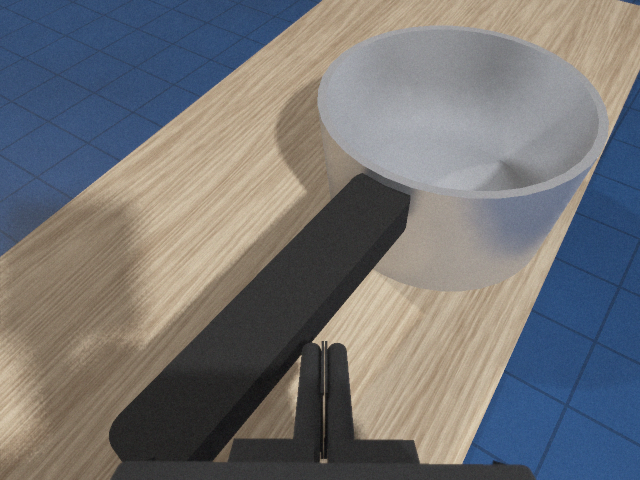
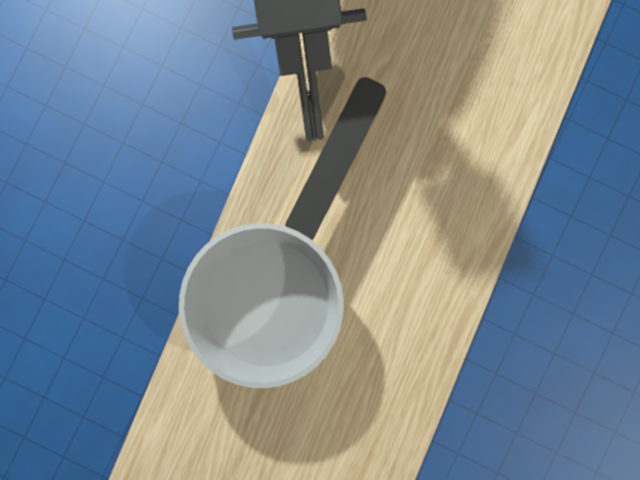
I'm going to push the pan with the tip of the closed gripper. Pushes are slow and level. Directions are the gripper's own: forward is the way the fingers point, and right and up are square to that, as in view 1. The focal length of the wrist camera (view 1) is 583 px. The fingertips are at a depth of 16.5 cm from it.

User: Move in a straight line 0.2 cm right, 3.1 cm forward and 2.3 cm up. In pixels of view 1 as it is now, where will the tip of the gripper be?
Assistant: [330, 261]

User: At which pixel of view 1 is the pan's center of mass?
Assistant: [435, 178]

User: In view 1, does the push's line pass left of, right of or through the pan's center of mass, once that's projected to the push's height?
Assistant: Left of it

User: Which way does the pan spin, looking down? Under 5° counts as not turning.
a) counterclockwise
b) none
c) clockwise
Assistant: c

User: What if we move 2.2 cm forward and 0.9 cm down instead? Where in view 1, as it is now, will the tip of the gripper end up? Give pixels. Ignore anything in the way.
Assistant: [324, 366]

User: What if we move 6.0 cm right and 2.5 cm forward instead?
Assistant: [509, 336]

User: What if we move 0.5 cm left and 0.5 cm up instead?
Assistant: [306, 351]

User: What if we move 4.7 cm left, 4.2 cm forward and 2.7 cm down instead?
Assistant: [195, 387]
